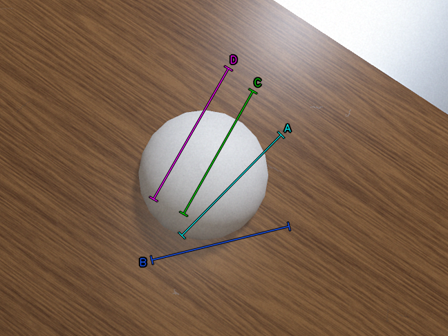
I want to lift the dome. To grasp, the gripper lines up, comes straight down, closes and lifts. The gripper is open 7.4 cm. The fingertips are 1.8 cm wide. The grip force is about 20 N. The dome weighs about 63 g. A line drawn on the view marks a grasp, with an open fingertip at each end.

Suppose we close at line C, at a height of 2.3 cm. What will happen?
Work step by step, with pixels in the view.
Open fingertips: (183, 213) and (252, 91)
Way in: a finger hits the dome at (173, 210).
Answer: A finger hits the dome on the way in.
